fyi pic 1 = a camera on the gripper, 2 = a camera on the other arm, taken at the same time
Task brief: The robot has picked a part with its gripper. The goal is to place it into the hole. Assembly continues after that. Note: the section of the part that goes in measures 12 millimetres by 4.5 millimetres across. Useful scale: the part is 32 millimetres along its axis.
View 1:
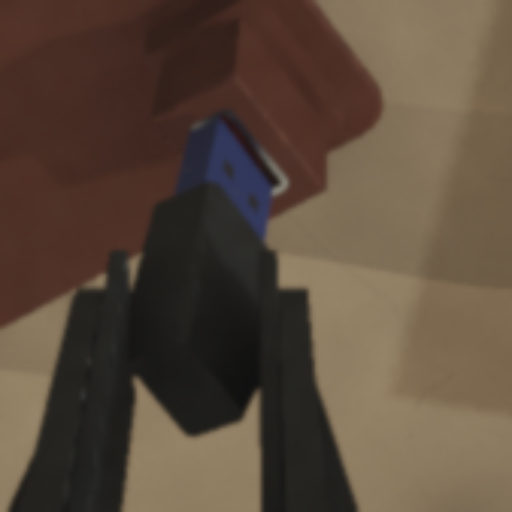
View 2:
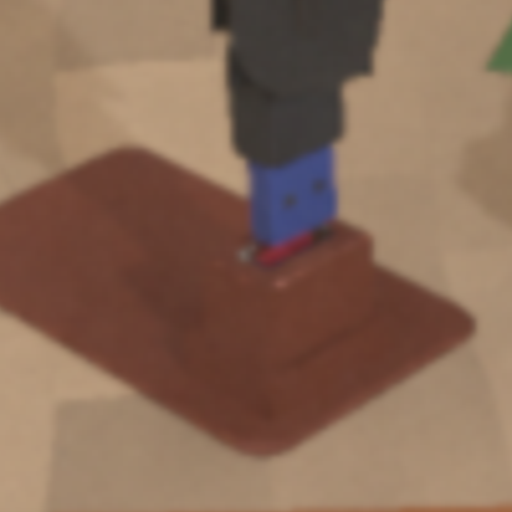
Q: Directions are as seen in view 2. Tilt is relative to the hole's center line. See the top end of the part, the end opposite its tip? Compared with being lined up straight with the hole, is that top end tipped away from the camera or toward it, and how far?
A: Away from the camera, 4 degrees.

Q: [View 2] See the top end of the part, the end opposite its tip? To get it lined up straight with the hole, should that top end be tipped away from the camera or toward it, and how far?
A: Toward the camera, 4 degrees.

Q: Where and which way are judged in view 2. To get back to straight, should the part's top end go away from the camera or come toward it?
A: Toward

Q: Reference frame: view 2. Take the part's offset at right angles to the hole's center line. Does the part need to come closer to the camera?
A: Yes.

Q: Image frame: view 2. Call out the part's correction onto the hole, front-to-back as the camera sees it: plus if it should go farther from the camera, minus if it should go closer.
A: -1.1 mm

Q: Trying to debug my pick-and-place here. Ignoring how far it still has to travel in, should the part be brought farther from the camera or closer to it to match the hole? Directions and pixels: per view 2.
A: Closer

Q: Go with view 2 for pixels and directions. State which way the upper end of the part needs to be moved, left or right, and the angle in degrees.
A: Right, 3 degrees

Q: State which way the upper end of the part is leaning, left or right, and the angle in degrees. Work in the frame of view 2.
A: Left, 3 degrees

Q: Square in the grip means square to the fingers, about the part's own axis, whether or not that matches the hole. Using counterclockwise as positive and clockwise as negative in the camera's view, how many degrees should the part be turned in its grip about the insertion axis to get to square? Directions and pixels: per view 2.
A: -32°

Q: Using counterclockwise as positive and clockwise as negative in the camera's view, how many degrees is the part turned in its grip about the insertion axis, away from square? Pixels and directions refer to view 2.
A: +32°

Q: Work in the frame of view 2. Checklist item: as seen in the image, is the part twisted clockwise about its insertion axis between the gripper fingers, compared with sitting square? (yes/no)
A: No

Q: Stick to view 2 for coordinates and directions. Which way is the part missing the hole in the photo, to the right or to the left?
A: It's missing it to the right.
